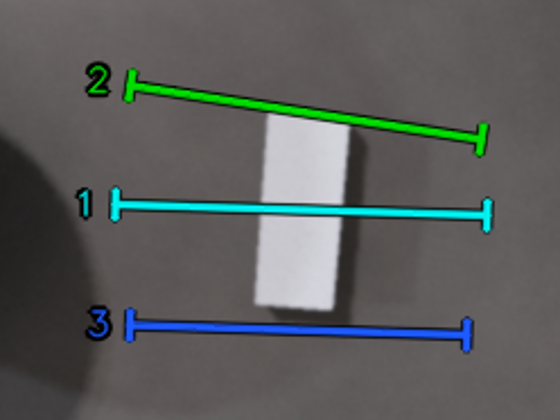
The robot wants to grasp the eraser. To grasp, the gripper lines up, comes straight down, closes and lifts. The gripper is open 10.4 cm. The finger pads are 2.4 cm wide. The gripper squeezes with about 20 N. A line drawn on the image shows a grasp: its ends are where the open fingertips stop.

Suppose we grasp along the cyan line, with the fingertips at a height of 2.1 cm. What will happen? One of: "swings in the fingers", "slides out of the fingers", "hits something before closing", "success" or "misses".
misses
